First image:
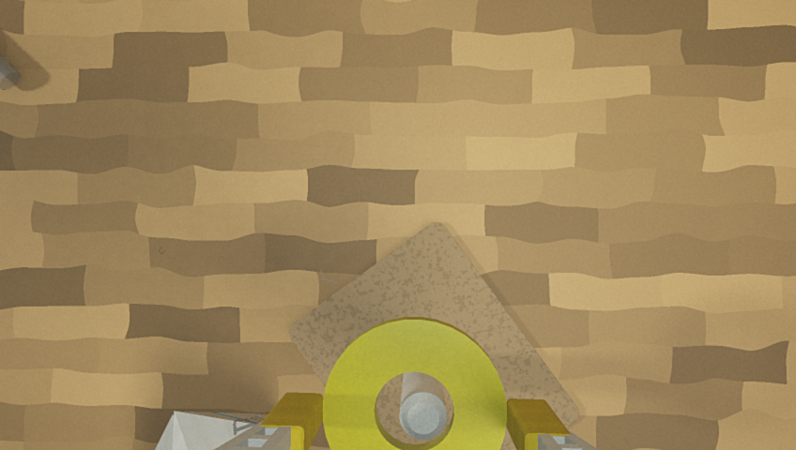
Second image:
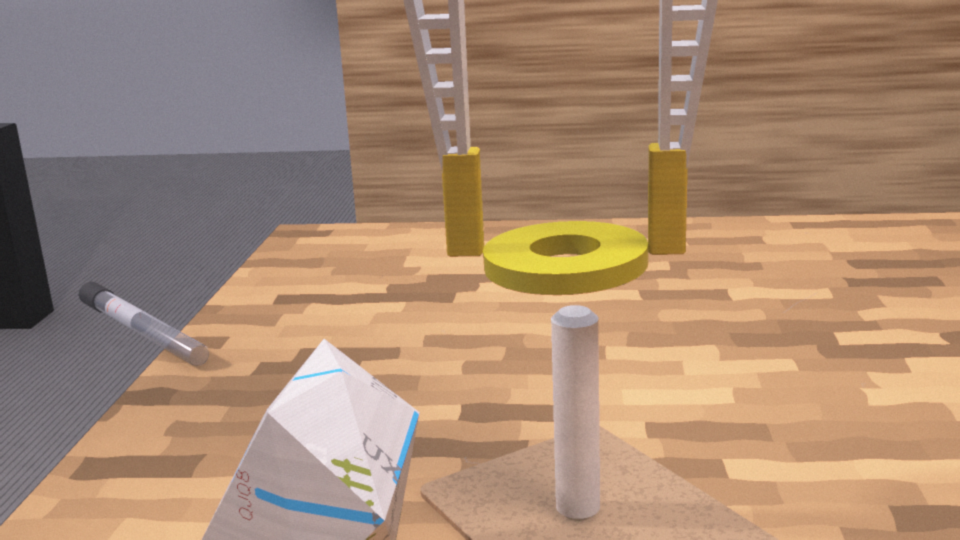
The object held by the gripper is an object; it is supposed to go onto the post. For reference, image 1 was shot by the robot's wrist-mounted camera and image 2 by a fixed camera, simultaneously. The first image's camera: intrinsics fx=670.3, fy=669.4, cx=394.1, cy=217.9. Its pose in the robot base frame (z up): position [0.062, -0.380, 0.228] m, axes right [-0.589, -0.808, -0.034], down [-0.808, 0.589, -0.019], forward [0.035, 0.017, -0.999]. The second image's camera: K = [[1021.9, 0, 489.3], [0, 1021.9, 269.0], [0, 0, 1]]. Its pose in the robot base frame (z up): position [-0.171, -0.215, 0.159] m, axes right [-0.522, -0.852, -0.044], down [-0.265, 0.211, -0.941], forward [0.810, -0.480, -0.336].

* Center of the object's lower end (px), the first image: (414, 405)
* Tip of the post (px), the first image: (423, 418)
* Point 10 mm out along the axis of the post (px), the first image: (423, 430)
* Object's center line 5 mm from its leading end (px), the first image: (414, 411)
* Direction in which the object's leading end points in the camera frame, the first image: [0.06, 0.02, 1.00]
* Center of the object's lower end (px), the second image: (565, 266)
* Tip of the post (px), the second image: (574, 311)
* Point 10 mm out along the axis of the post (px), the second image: (573, 273)
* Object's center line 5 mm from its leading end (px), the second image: (564, 247)
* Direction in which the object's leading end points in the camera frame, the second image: [0.07, 0.94, 0.33]
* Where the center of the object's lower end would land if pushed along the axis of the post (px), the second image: (566, 302)
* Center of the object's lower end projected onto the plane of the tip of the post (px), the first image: (414, 394)

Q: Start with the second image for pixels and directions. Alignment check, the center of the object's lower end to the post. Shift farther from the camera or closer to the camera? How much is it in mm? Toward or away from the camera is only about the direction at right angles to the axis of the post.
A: Closer, 5.7 mm

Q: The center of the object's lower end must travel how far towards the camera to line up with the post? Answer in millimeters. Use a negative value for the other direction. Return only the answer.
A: 5.7
